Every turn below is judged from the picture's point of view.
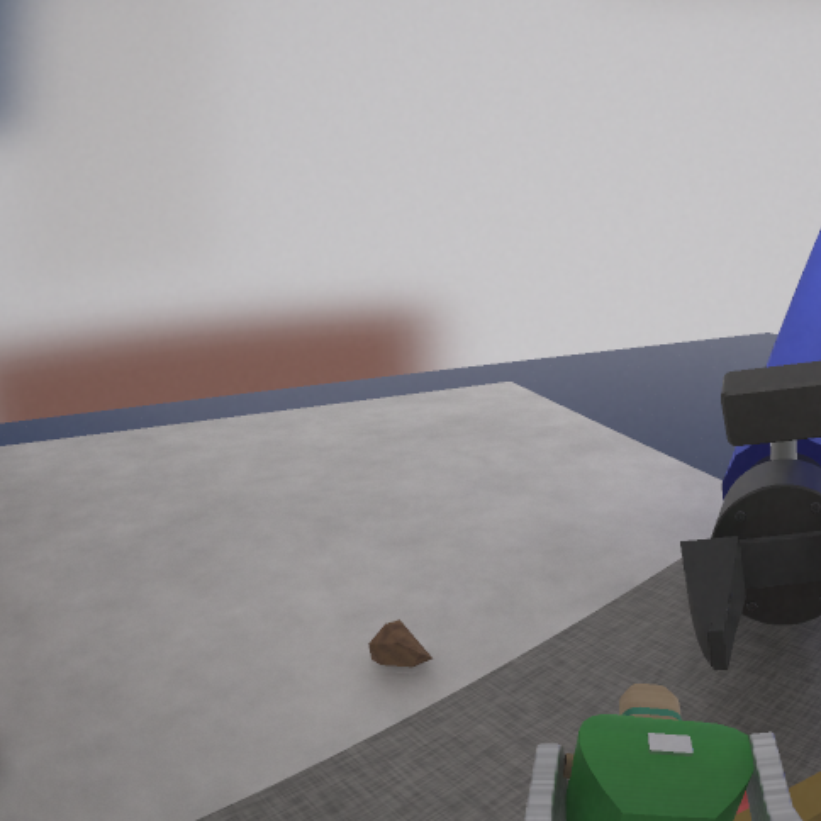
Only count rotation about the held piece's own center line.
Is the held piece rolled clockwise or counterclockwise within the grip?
clockwise
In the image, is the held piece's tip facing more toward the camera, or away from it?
away
